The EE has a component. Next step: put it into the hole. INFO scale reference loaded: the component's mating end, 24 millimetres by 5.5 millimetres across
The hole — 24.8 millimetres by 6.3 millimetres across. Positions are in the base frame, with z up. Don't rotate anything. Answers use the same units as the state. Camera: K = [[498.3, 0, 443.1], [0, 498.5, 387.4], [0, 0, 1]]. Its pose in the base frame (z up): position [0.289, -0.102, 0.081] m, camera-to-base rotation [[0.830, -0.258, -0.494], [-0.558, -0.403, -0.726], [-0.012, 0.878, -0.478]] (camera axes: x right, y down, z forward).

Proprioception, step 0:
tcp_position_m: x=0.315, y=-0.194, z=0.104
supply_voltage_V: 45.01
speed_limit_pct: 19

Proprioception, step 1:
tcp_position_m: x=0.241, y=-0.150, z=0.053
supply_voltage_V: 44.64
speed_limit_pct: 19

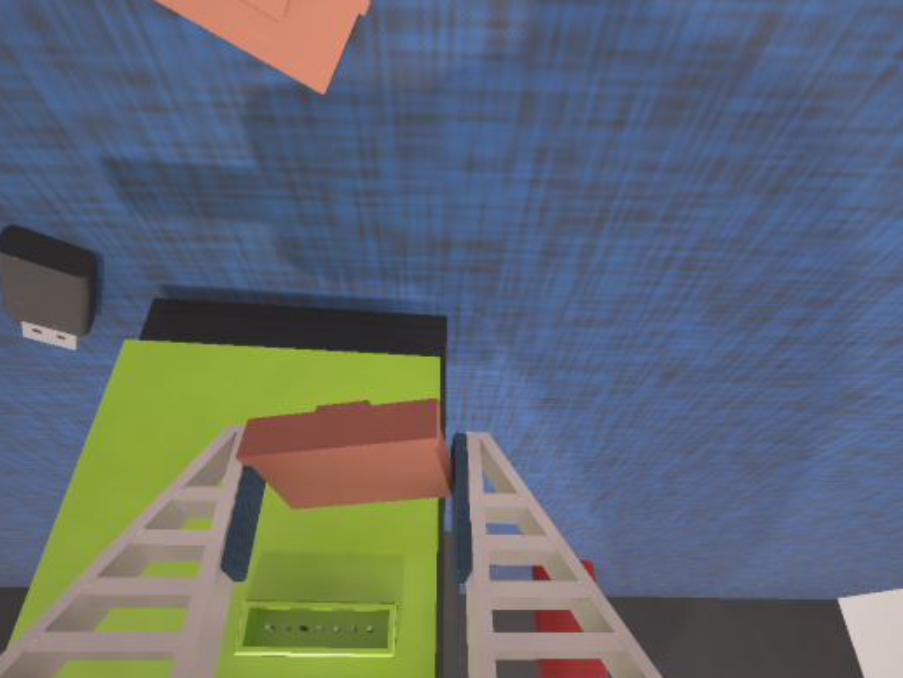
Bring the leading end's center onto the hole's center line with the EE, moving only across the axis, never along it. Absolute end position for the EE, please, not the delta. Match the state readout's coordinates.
x=0.234, y=-0.144, z=0.071

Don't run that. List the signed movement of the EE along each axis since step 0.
x=-0.074, y=0.044, z=-0.051

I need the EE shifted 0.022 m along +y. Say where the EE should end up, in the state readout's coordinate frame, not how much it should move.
x=0.241, y=-0.128, z=0.053
